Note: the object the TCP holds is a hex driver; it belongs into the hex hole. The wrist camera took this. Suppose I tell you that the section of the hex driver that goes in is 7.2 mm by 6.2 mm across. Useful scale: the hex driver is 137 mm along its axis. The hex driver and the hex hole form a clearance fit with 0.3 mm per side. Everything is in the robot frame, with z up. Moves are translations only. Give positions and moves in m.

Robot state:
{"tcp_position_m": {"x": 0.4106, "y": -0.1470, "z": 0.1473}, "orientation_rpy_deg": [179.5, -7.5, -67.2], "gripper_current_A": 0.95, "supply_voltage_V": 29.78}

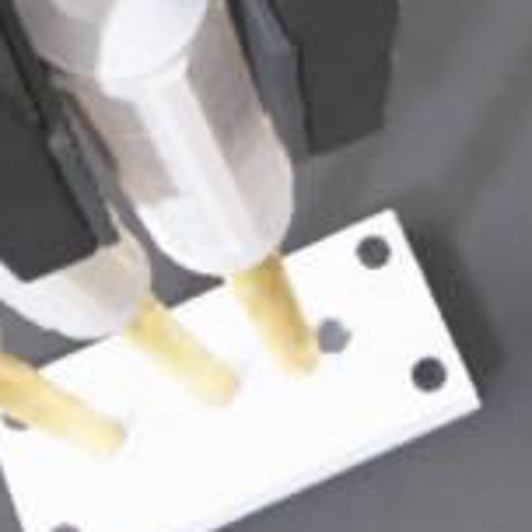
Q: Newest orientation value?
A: [179.5, -7.5, -67.2]
